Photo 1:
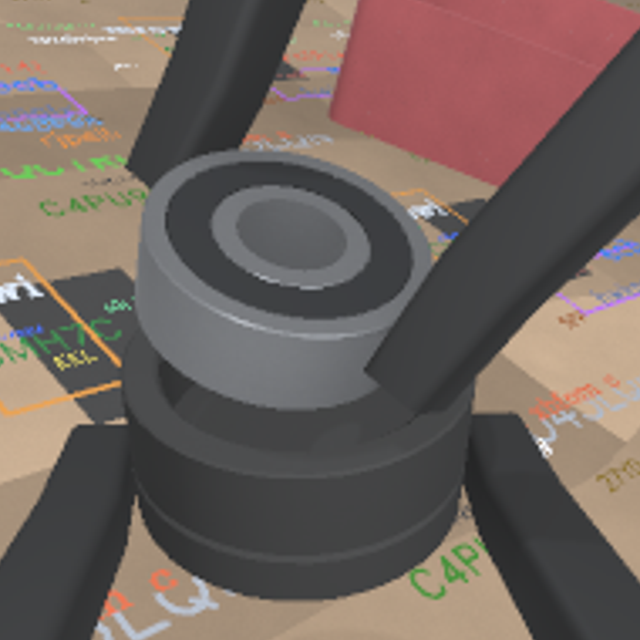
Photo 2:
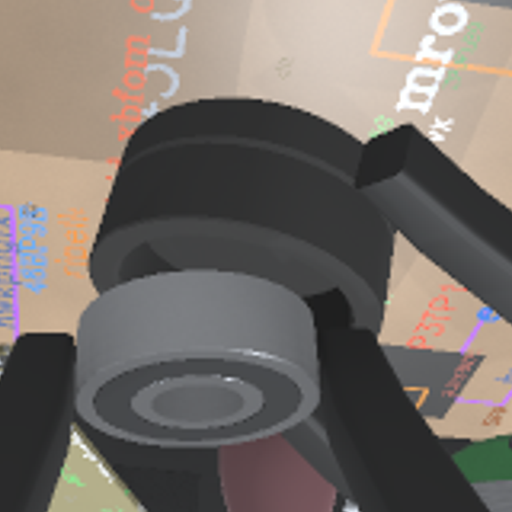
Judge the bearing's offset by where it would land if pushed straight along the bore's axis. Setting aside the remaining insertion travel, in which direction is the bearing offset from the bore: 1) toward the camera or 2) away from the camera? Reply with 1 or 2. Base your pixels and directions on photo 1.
2
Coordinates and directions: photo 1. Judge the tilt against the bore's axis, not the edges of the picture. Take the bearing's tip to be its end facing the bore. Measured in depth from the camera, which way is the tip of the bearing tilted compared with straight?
Away from the camera
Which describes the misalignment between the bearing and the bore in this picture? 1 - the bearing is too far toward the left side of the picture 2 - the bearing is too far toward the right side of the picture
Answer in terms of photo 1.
1
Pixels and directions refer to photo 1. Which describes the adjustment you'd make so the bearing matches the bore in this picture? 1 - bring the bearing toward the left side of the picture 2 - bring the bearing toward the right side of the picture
2
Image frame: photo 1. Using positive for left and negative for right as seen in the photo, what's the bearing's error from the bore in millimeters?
+3 mm
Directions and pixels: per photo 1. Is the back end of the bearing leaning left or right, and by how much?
Right, 11°
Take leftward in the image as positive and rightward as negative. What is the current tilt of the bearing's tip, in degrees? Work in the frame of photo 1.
11°
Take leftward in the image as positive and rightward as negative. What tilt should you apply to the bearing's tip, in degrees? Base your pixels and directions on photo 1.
-11°
